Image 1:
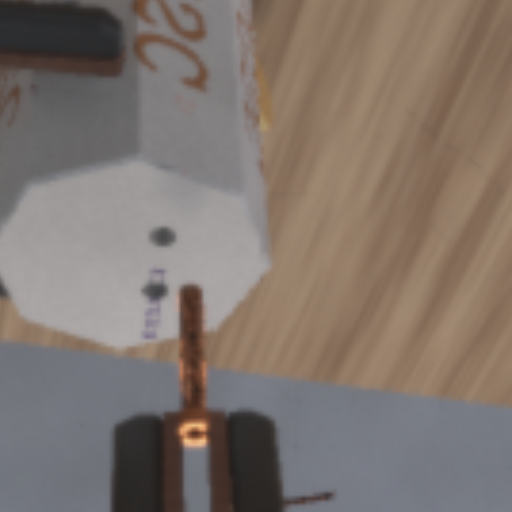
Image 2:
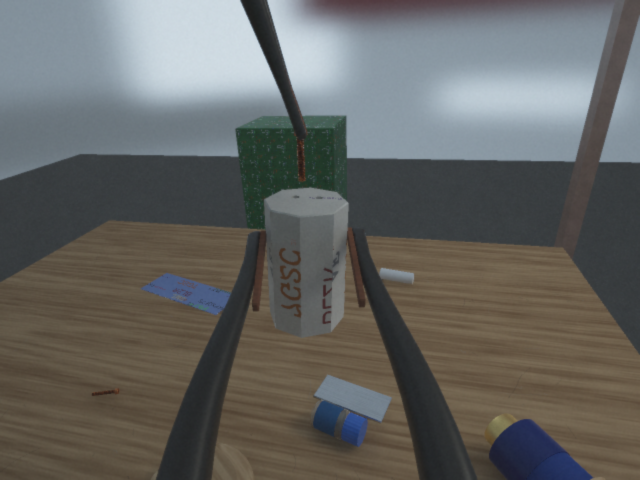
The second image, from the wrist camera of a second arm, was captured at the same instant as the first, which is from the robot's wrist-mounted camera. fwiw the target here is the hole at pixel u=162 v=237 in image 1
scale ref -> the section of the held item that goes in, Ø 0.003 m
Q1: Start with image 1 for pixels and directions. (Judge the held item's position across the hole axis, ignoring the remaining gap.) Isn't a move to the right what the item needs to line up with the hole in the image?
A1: No
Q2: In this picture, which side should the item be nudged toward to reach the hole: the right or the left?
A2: It should be nudged toward the left.
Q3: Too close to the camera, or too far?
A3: Too far.
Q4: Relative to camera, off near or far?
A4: Far
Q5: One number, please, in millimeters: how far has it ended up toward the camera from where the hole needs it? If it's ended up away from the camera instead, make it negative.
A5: -2.7 mm
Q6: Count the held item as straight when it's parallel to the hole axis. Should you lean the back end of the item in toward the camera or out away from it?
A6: away
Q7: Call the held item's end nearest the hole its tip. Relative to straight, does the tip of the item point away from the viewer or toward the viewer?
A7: away
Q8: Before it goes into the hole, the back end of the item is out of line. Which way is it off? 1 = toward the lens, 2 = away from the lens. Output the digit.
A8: 1
